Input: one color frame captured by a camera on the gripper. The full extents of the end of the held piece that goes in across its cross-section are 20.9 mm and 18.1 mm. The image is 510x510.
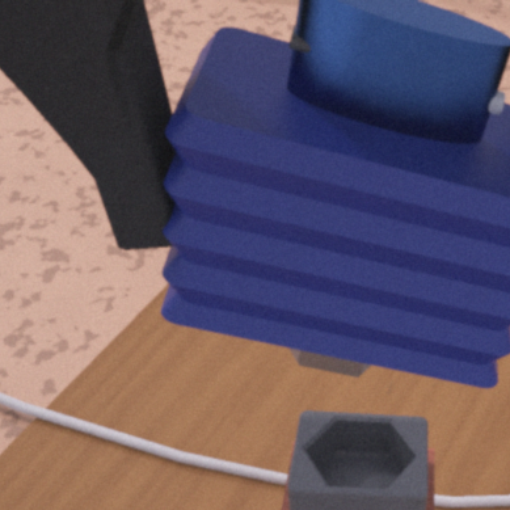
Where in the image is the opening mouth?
(361, 450)
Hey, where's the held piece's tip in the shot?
(333, 337)
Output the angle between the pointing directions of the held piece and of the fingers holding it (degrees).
16°
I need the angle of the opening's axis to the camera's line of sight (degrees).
47°
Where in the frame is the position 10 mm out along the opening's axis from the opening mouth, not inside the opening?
(361, 411)
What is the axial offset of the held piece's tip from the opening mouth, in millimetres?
26.3 mm
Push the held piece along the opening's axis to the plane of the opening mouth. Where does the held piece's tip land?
(334, 448)
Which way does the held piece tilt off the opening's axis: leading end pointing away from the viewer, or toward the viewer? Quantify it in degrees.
away, 6°
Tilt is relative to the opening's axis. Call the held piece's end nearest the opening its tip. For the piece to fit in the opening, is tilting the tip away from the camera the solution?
No
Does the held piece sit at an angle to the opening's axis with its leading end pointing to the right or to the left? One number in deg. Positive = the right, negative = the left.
-11
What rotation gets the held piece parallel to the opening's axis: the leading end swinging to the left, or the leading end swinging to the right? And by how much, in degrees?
right, 11°
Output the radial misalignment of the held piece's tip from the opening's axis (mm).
5.2 mm
